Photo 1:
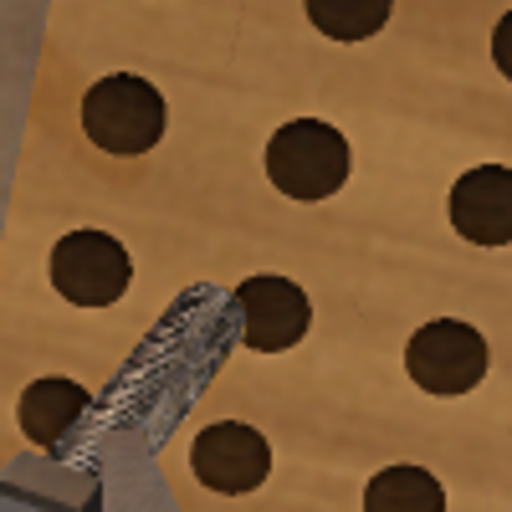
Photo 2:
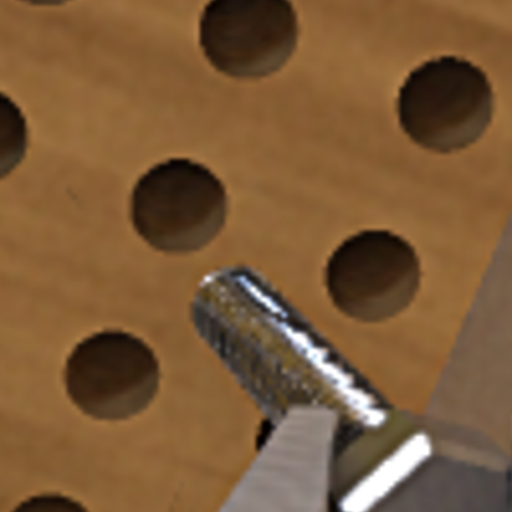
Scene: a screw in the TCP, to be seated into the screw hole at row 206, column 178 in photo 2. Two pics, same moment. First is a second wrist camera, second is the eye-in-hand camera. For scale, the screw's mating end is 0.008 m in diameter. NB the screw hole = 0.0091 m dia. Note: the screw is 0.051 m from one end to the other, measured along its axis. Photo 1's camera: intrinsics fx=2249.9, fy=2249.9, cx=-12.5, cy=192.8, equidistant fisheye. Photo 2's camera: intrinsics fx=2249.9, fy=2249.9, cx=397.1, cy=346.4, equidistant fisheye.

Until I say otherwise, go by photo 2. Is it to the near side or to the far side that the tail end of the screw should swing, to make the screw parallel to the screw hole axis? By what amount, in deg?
Near side, 2.1 degrees

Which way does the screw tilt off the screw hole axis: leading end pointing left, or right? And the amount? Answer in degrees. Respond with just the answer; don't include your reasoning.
Left, 11.6 degrees

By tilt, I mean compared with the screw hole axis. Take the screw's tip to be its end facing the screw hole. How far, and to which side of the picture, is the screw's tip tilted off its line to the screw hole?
11.6° to the left

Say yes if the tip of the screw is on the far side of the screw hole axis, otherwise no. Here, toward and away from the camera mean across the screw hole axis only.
Yes

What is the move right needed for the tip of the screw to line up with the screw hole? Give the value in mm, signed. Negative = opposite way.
-3
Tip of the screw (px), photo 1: [210, 316]
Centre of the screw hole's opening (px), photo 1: [268, 313]
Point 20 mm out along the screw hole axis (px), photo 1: [253, 390]
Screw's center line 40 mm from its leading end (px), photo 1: [69, 500]
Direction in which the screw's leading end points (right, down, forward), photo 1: [0.38, -0.34, 0.86]
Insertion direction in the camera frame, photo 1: [0.19, -0.33, 0.92]
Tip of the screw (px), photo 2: [233, 306]
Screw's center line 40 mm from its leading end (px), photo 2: [384, 475]
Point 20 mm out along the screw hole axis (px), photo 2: [189, 272]
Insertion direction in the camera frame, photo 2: [-0.14, -0.33, 0.93]
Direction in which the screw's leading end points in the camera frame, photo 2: [-0.34, -0.32, 0.89]
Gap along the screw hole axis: 13 mm
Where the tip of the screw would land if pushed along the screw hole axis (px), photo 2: [223, 262]
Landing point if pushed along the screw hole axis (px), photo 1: [222, 269]
